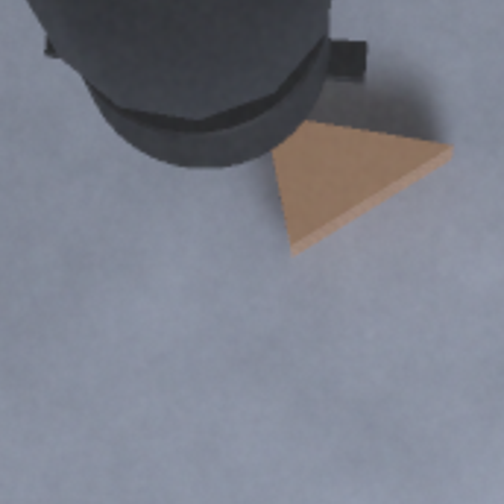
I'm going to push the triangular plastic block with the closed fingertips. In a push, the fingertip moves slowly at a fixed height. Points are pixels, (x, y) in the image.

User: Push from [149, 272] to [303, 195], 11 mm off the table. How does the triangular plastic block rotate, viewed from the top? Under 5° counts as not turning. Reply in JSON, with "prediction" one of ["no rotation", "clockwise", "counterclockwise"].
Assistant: {"prediction": "no rotation"}
